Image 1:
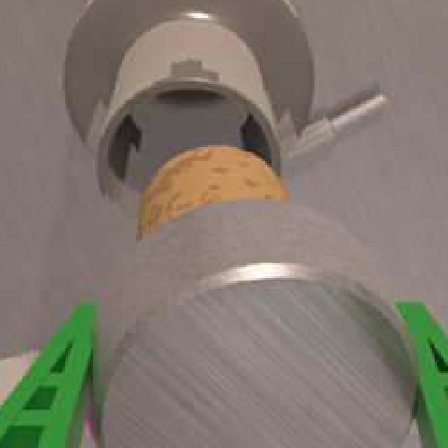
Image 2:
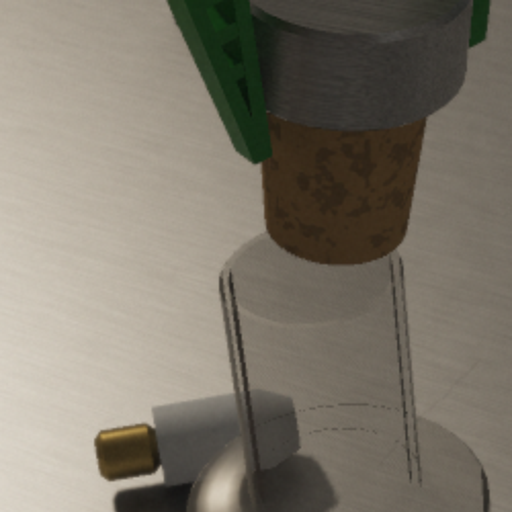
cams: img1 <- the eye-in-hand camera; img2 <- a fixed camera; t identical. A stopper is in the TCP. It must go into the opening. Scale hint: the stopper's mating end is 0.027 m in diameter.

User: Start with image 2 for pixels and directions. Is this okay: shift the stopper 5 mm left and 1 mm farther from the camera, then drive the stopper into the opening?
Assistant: No. Swing the stopper's back end 7.5° left, pivoting on its tip. Then make that move, and guide it straight in.
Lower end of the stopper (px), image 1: (213, 212)
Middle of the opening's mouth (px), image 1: (189, 167)
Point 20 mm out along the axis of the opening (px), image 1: (189, 216)
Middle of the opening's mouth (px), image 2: (310, 273)
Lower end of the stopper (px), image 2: (336, 222)
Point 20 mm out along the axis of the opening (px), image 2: (299, 173)
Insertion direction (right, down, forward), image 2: [0.07, 0.74, 0.66]
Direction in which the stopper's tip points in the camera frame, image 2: [-0.07, 0.74, 0.67]
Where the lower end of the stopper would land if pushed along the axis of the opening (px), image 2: (341, 274)
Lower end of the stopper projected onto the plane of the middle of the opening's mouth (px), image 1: (211, 187)
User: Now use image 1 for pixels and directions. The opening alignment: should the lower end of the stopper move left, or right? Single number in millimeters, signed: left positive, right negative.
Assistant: +4
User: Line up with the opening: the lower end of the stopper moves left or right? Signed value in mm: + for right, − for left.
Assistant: -4
